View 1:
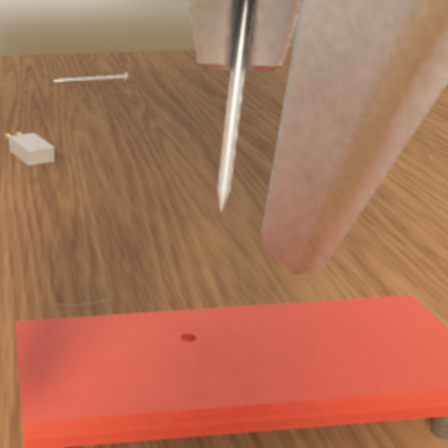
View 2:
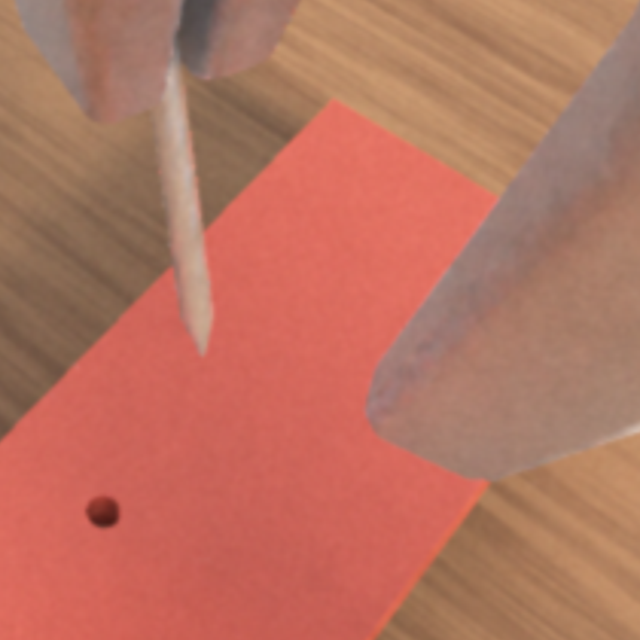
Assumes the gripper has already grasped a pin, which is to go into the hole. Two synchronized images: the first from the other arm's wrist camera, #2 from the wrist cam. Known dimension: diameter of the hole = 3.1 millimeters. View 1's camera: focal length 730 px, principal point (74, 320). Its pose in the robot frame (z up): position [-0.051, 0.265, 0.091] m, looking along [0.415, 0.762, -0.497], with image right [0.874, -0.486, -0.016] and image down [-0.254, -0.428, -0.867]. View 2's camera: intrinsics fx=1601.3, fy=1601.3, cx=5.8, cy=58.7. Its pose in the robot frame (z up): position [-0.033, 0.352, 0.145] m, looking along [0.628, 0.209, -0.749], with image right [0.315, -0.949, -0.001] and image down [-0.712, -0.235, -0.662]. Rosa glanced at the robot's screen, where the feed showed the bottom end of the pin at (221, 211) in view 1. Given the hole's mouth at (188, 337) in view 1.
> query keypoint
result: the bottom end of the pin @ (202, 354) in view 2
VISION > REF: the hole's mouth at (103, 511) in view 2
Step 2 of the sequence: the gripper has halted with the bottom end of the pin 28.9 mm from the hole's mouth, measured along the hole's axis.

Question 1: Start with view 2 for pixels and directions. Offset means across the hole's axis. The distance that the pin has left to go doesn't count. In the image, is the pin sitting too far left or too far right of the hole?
Right
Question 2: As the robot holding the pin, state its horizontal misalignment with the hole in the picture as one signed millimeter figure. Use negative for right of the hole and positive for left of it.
-6 mm
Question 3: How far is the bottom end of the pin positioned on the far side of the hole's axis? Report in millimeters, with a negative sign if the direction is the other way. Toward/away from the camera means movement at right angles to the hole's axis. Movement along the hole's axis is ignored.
-1
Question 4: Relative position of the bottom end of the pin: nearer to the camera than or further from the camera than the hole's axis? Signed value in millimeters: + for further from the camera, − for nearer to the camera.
-1
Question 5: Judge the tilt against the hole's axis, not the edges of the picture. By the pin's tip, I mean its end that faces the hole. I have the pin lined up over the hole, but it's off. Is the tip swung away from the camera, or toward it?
Toward the camera.
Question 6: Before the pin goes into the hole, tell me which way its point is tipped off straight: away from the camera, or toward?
Toward
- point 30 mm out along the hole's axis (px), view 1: (198, 194)
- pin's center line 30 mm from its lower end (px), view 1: (242, 31)
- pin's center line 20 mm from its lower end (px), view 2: (170, 123)
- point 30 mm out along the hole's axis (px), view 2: (121, 327)
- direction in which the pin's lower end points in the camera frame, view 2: [0.17, 0.86, 0.48]
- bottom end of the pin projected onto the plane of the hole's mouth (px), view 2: (172, 529)
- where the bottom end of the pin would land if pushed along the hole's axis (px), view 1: (208, 351)
